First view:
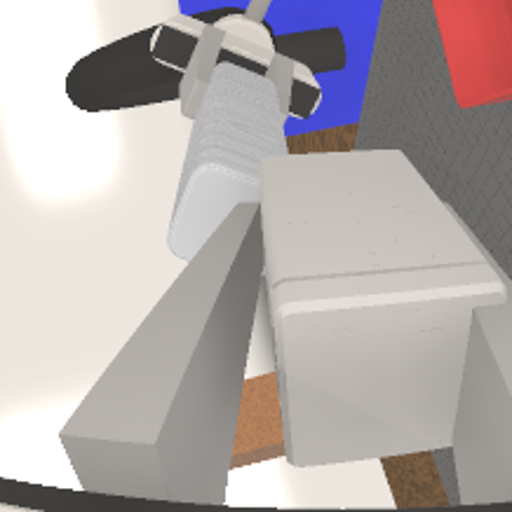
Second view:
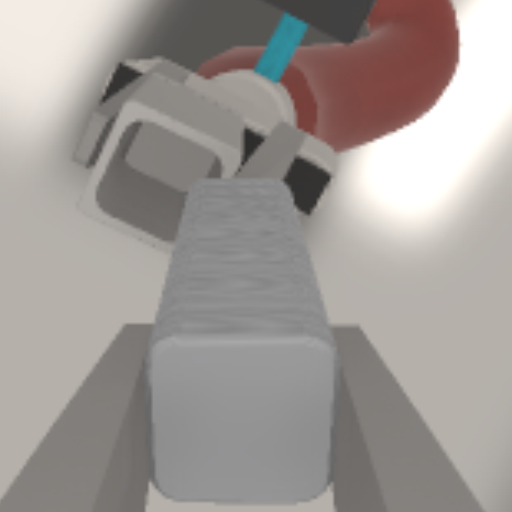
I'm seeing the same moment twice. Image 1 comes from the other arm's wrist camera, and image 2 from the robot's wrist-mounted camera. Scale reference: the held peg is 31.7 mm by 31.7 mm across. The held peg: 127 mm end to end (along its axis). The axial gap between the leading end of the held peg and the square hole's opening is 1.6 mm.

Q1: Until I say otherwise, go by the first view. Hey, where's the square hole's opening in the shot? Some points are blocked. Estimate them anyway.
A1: (332, 218)

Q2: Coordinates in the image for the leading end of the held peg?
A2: (231, 227)

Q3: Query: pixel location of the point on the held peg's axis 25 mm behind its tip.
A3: (232, 189)

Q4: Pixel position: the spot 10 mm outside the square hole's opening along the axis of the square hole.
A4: (327, 204)

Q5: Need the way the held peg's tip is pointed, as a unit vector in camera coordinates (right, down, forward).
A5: [0.16, 0.48, -0.86]

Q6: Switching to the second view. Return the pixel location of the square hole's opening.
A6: (158, 182)

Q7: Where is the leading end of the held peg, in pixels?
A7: (239, 227)

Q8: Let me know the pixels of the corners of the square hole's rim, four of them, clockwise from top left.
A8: (132, 112), (230, 159), (183, 250), (88, 205)

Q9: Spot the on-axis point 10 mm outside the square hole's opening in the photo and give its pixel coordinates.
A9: (154, 191)

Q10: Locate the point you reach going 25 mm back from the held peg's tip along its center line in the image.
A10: (239, 250)

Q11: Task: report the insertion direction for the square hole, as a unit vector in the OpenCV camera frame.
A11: [0.00, -0.44, 0.90]

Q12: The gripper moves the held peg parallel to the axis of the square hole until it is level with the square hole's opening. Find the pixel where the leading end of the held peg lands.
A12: (239, 225)

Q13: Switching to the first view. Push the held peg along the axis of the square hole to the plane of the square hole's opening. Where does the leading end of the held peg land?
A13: (231, 229)

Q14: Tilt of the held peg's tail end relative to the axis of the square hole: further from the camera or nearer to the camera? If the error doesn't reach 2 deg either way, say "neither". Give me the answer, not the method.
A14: nearer

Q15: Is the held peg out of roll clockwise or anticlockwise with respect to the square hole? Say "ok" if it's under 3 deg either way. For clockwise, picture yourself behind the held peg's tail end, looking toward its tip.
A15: anticlockwise

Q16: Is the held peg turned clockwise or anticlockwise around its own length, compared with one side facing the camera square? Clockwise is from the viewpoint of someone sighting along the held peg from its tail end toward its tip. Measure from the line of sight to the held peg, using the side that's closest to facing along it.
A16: anticlockwise
